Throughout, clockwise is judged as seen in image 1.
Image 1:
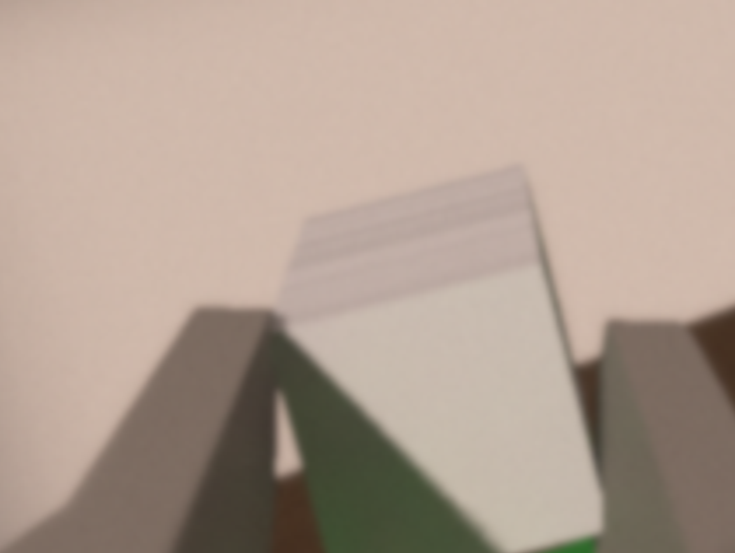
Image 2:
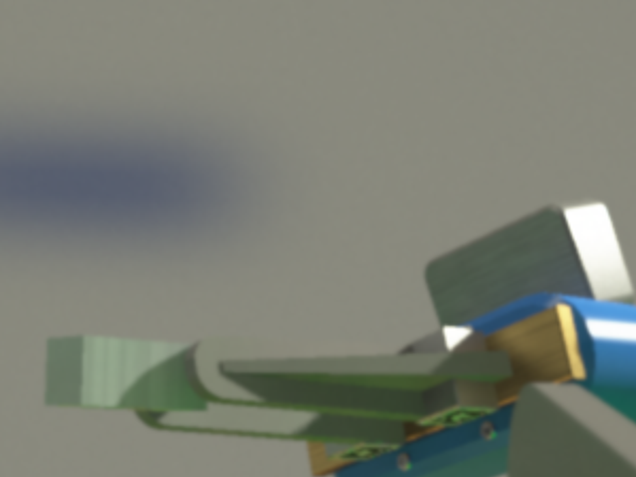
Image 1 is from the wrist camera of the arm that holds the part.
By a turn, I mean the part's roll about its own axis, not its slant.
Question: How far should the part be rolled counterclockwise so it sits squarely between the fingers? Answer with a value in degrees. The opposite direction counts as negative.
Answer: -16.5
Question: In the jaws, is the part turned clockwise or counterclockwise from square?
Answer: Counterclockwise
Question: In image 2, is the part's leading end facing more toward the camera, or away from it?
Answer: Toward
